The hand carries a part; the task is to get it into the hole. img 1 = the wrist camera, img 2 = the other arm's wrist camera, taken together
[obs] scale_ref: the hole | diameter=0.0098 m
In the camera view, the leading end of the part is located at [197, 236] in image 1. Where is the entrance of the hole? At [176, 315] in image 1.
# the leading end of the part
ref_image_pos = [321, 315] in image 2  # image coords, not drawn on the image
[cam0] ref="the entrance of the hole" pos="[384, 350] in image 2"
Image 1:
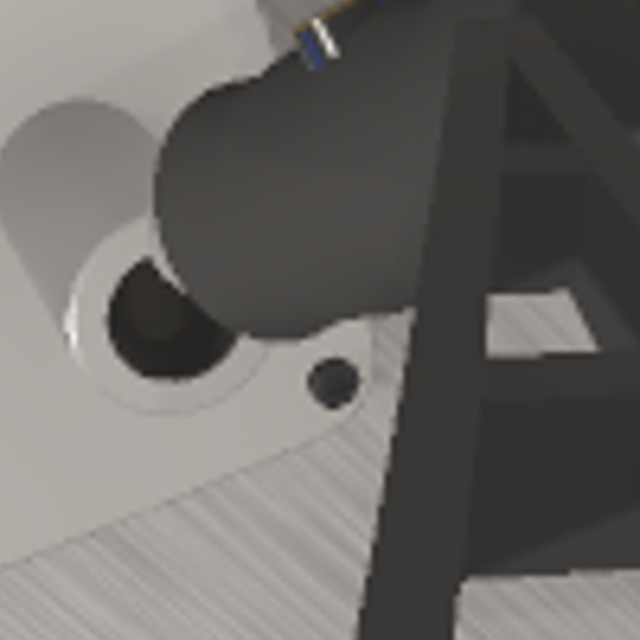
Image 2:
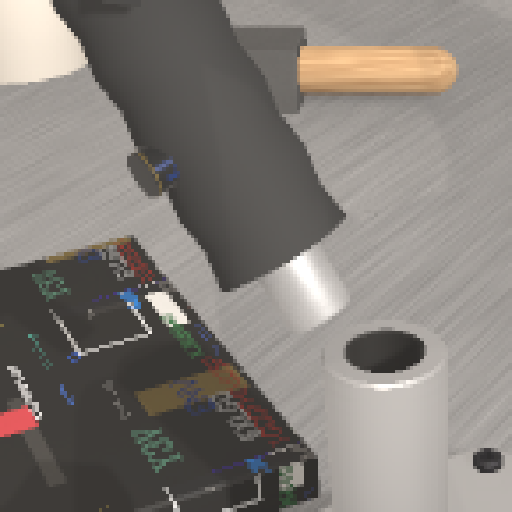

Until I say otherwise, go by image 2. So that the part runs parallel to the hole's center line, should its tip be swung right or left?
Left
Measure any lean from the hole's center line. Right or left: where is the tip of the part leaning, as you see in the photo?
right
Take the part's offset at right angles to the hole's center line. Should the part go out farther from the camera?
Yes
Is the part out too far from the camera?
No
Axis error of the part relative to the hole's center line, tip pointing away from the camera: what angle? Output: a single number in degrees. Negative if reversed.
-16
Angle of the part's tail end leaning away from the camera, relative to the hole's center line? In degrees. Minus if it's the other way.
16
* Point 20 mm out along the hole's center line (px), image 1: [246, 408]
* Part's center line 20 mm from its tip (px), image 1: [367, 172]
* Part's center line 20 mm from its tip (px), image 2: [237, 175]
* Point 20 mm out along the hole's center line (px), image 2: [379, 207]
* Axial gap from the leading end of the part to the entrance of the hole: 6.4 mm
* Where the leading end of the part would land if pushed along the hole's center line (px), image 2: [324, 360]
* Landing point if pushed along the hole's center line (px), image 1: [176, 213]
